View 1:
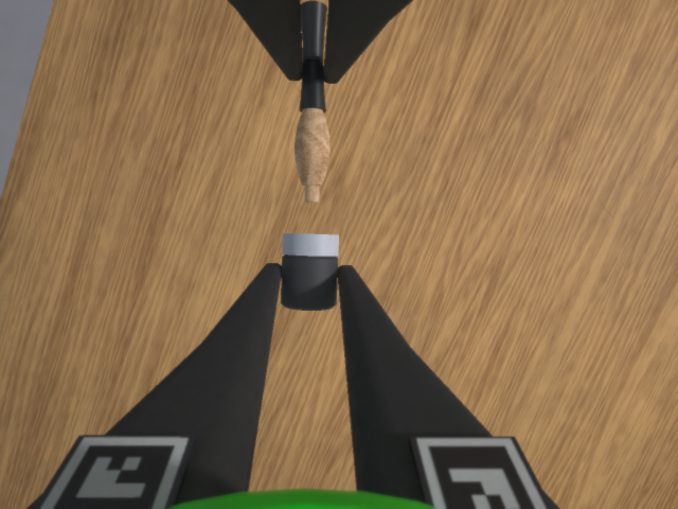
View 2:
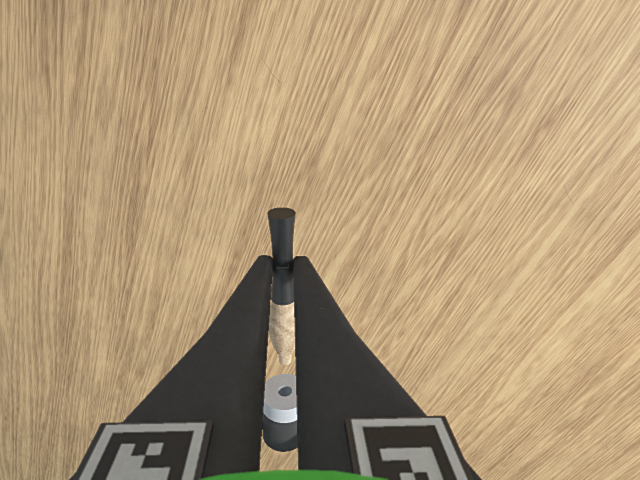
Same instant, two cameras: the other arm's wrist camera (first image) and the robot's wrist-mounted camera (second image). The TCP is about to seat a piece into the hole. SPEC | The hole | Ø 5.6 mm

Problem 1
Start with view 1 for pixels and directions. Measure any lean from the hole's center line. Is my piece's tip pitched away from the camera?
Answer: Yes.
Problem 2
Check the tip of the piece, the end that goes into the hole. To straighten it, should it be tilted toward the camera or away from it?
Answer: Toward the camera
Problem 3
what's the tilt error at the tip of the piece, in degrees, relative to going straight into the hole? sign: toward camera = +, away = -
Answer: -2°
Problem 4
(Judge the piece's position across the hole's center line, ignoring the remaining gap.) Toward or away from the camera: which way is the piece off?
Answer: Away from the camera
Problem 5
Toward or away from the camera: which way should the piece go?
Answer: Toward the camera
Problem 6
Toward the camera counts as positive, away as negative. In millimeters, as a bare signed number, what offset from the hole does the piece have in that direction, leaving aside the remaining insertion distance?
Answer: -4.9
